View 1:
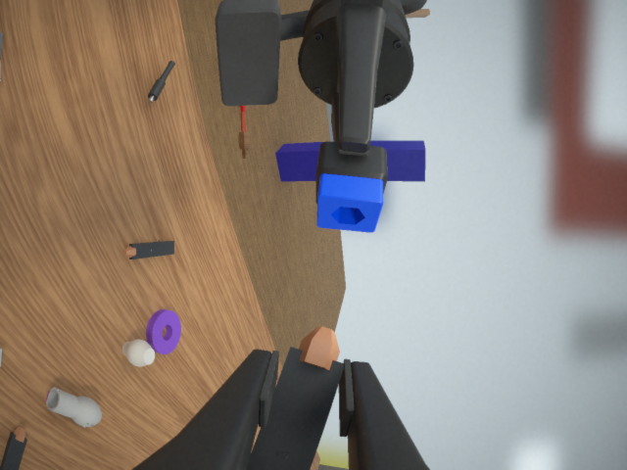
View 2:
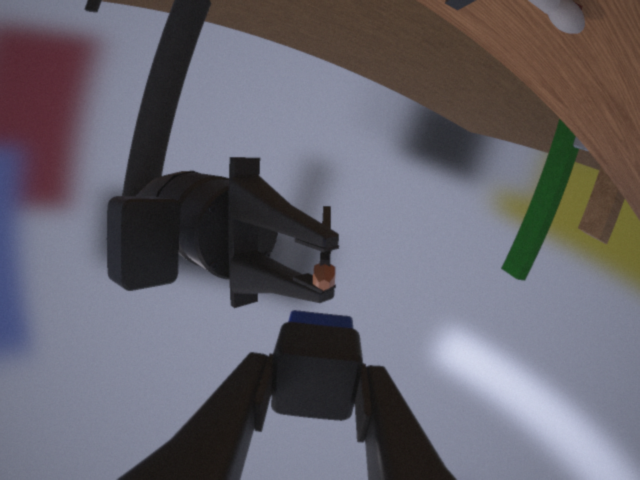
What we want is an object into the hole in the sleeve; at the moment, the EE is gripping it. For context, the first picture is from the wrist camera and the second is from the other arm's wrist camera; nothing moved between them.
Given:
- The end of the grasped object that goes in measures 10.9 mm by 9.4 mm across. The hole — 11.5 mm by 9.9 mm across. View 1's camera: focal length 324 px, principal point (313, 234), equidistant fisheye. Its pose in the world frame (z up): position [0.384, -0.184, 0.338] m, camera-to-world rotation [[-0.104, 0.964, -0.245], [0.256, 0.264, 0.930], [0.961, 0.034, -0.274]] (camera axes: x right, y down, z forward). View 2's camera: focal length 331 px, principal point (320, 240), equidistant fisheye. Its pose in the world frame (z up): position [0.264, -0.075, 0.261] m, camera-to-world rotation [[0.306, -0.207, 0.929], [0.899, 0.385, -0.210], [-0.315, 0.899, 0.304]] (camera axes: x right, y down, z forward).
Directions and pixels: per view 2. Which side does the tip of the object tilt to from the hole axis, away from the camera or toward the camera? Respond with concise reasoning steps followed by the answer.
Tip at (323, 285)
50 mm back along its center line: (325, 234)
If it were straight, that would be at (326, 251)
The difference has a component of 17.5 px toward the camera
At about 1.75 px/mm, that's 17.5 / 1.75 = 10.0 mm
Its tail end leans asin(10.0 / 50) = 12° that way, so its tip points away from the camera
Answer: away

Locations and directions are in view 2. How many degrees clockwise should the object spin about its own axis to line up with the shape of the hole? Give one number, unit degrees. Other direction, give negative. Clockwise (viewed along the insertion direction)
-2
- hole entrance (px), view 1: (348, 216)
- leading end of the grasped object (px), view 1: (326, 329)
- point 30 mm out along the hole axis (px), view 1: (341, 304)
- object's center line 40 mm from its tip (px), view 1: (278, 467)
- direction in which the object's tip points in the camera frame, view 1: [0.31, -0.81, 0.50]
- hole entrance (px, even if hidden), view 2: (318, 341)
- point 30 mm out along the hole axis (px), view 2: (322, 300)
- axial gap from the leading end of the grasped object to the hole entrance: 37.9 mm
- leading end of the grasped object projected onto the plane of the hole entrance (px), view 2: (320, 331)
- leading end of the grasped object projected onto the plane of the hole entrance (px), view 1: (337, 215)
